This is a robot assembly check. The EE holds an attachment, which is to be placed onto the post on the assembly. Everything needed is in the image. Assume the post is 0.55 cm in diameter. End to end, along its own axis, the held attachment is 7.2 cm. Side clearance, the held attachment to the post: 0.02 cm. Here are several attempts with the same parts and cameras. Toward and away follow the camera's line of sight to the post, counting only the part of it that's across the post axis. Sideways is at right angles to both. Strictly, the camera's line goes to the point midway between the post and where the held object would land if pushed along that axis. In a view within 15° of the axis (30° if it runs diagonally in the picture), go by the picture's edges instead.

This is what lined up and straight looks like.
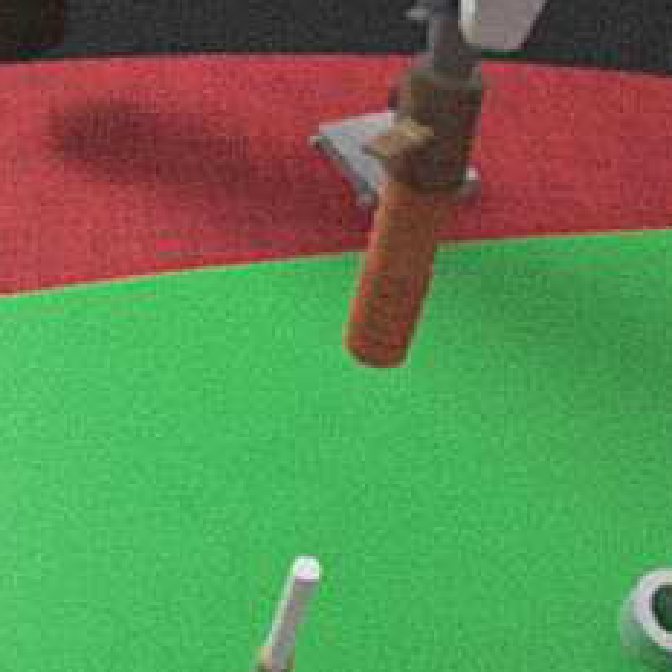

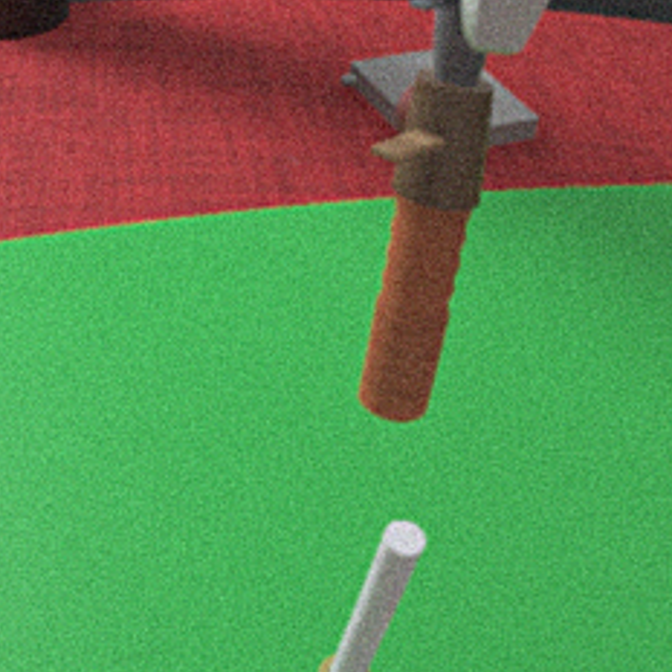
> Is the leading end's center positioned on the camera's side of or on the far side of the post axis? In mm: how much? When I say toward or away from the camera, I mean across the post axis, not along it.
Far side, 21.6 mm
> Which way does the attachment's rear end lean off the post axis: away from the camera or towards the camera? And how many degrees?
Away, 9°

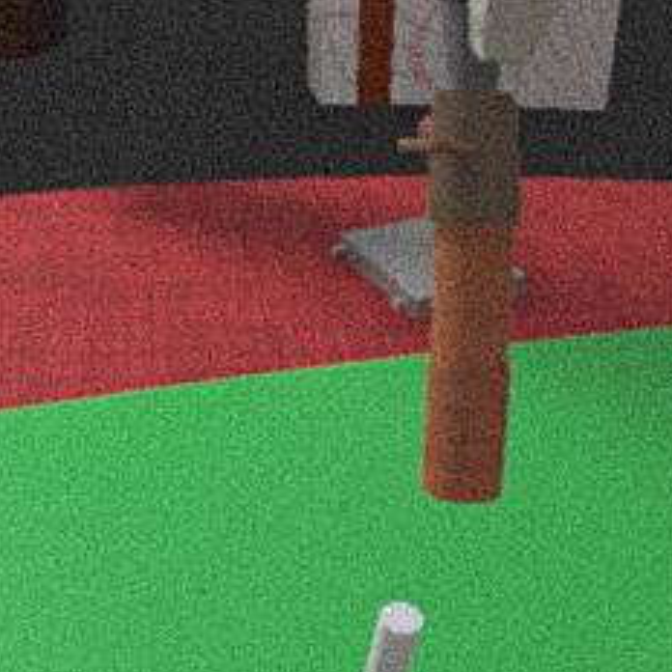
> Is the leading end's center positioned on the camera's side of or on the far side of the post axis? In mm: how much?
Far side, 9.5 mm
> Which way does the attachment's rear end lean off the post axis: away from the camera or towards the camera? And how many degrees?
Away, 18°
